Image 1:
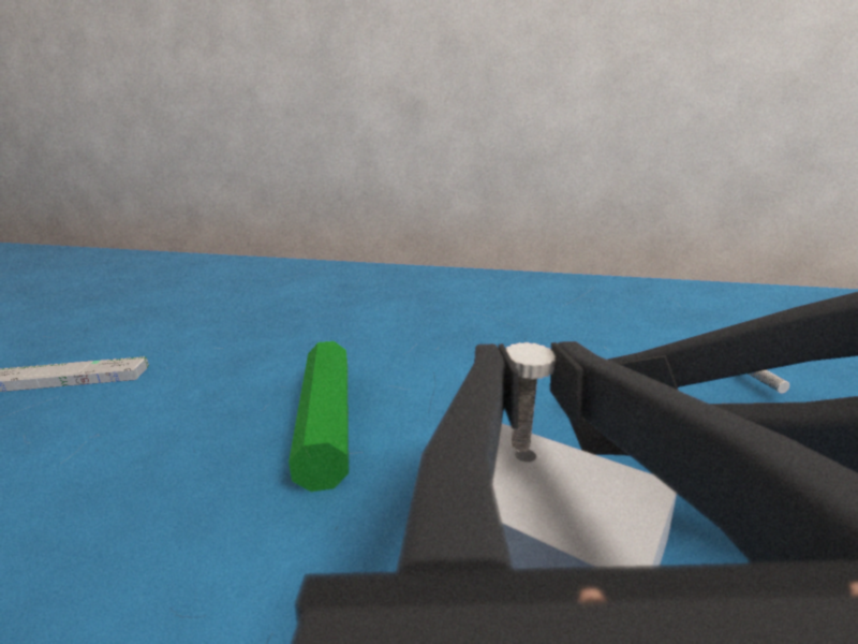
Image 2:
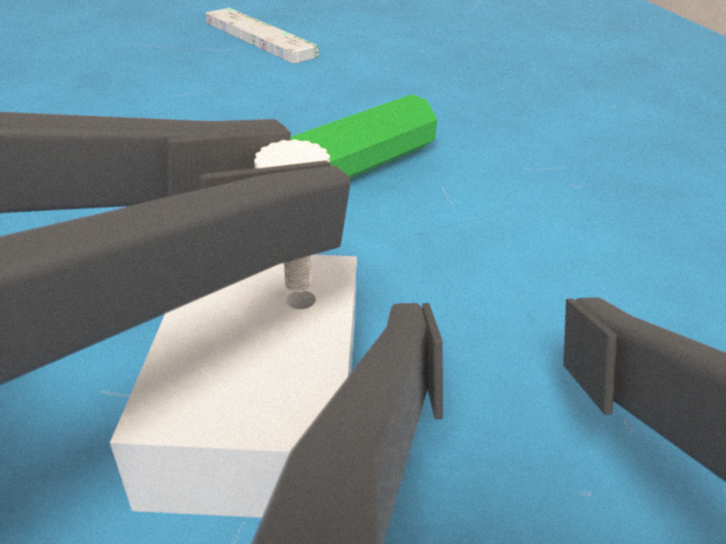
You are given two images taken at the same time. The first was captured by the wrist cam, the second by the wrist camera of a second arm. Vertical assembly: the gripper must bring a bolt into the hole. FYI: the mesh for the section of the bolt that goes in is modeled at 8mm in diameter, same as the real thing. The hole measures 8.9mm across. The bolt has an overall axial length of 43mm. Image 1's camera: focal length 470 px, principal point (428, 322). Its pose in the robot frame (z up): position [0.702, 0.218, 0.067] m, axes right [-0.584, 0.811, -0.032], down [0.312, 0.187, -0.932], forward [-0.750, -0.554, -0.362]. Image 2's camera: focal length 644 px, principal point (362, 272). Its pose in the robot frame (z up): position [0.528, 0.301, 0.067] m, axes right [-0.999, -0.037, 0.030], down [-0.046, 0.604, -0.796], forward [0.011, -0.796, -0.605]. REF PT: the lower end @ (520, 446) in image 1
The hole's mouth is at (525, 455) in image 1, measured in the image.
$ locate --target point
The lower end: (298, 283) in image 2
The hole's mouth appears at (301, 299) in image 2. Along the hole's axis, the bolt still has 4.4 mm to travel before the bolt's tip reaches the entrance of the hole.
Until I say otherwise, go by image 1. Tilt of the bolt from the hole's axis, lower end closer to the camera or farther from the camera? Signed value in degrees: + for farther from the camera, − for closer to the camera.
1
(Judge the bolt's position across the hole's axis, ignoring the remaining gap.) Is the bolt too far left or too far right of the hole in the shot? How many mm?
Left, 2.3 mm
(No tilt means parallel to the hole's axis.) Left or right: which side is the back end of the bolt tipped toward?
Right
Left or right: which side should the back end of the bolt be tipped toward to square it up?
Left
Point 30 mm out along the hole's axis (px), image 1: (528, 392)
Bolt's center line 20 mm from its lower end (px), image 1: (524, 405)
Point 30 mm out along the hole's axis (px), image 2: (298, 215)
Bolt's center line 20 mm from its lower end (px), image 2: (295, 230)
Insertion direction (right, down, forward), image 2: [-0.03, 0.80, 0.60]
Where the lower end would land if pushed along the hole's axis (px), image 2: (298, 295)
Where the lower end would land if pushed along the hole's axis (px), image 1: (520, 454)
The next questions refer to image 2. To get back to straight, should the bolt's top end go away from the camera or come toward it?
Away
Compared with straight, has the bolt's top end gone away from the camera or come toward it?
Toward
